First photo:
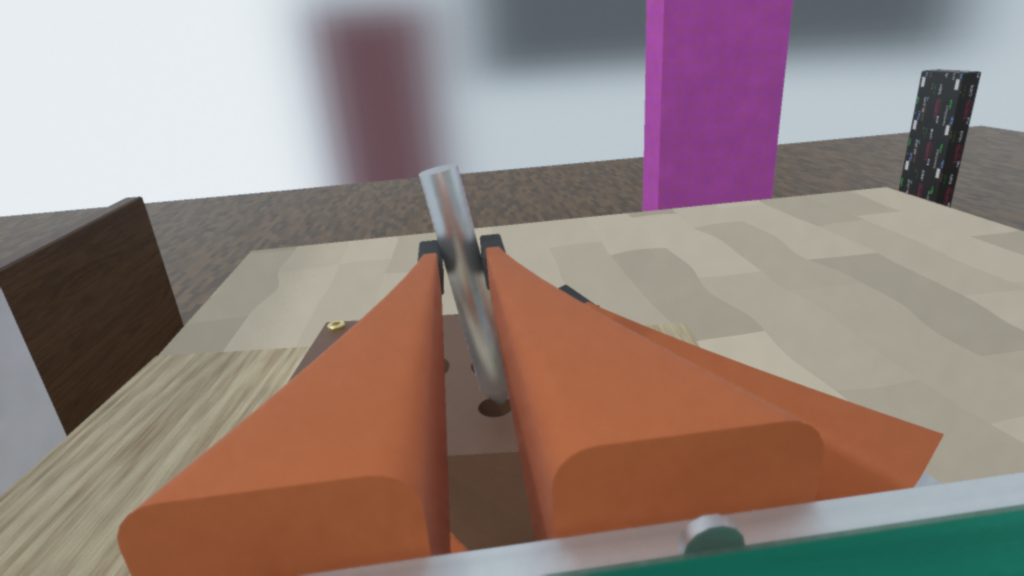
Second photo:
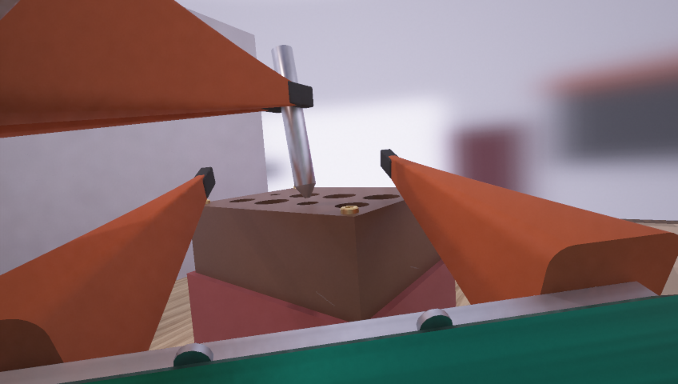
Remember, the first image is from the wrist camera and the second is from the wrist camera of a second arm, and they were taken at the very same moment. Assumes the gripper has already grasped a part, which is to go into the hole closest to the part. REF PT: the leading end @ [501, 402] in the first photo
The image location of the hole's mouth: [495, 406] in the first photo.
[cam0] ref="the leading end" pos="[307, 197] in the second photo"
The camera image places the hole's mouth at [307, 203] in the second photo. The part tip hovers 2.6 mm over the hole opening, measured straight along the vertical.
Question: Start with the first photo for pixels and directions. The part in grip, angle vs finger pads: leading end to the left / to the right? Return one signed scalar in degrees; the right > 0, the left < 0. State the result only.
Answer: 9
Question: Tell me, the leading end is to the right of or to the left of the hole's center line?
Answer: right
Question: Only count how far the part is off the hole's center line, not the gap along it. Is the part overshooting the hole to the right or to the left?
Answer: right
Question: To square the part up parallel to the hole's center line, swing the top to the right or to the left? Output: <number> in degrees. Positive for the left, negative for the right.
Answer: -9
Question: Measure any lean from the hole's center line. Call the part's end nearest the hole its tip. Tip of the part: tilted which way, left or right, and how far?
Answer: 9° to the right
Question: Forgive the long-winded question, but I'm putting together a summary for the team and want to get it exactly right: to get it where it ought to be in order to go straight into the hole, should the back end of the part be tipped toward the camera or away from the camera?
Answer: Toward
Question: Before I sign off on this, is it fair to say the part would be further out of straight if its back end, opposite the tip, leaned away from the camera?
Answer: Yes
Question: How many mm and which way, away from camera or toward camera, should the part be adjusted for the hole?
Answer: 2 mm away from the camera.
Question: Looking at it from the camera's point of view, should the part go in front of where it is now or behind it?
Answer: behind
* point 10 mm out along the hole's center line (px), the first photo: [492, 375]
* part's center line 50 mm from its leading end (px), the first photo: [453, 225]
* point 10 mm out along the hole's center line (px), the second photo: [305, 179]
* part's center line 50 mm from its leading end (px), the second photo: [287, 81]
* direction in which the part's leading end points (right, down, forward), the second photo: [0.17, 0.98, -0.03]
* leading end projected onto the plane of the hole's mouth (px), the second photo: [308, 204]
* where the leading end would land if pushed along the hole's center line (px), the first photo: [501, 410]
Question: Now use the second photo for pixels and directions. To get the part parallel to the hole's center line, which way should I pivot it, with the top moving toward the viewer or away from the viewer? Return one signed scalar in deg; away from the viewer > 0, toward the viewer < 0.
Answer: -7
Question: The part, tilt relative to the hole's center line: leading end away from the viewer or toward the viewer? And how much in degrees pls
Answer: toward, 7°
